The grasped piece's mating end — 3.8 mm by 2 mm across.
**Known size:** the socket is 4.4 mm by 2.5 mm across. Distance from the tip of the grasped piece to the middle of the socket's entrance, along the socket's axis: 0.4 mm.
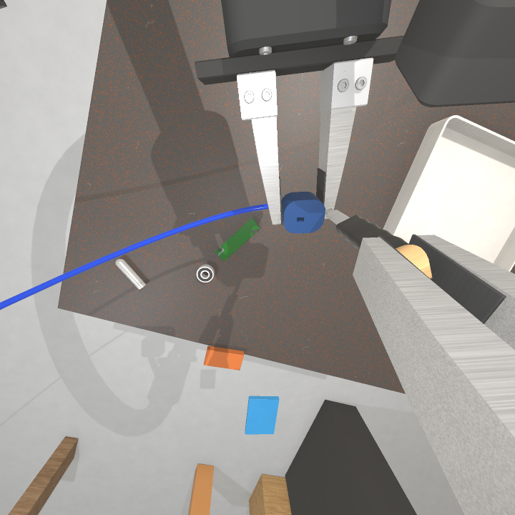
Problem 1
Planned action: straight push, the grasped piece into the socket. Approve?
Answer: Not yet. Swing the grasped piece's tail end 8° toward the bottom of the picture, pivoting on its tip. Roll it 26° clockwise, as seen from its tail end. Shift the grasped piece 15.7 mm to the left and 5.1 mm toward the bottom of the picture. Then push it straight in.
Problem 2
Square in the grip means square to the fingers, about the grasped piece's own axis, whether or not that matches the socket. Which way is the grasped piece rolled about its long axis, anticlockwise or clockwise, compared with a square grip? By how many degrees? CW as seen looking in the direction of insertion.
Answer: Unclear from this view: somewhere between 6° anticlockwise and 44° anticlockwise. I'd look again from closer, or from another side.
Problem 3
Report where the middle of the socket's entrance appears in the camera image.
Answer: [300, 219]
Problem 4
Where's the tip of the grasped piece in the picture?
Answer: [328, 211]
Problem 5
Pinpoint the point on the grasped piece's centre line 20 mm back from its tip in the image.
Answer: [342, 220]
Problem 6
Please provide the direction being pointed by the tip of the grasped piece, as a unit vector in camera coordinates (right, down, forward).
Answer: [-0.05, -0.43, 0.90]
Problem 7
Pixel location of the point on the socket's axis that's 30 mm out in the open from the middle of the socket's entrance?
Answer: [314, 244]
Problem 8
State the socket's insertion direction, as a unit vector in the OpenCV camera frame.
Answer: [-0.05, -0.54, 0.84]
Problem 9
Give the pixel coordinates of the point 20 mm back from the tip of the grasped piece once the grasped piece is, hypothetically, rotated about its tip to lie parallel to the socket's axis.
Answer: [341, 225]
